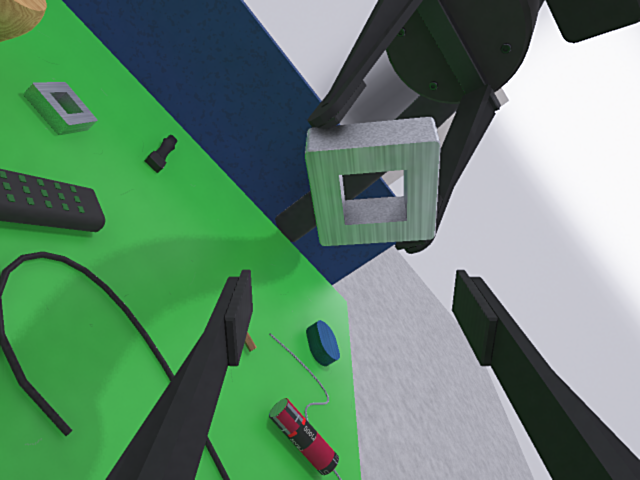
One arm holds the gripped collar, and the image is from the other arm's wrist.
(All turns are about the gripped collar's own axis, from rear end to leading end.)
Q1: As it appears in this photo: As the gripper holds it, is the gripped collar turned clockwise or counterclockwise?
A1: clockwise
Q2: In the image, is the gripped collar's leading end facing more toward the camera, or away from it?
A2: toward
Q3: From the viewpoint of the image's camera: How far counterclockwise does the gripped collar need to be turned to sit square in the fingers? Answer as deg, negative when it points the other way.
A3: 31
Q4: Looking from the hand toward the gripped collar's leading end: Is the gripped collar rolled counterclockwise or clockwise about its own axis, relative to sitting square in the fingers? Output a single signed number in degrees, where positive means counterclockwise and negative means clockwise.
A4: 31
